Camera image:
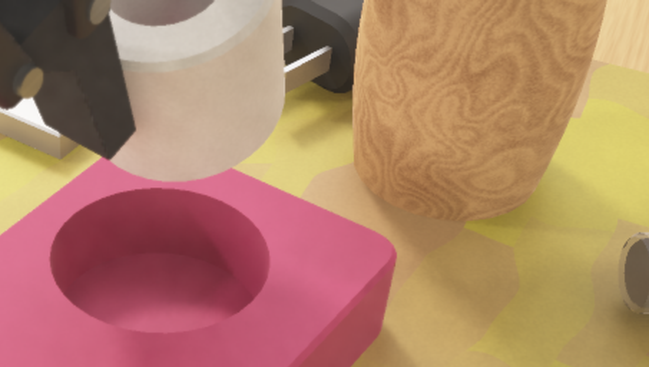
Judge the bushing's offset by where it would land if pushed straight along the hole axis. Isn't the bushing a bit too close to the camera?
No
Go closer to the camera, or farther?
Closer.
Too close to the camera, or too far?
Too far.
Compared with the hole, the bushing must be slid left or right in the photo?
Left
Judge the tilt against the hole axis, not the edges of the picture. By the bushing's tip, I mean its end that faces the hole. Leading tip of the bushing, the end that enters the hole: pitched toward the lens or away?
Away
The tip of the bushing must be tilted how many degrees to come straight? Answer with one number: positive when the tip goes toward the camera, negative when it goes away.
+19°
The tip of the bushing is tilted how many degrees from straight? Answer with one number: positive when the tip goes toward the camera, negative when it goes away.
-19°
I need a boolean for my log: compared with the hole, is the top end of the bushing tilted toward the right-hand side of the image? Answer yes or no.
no
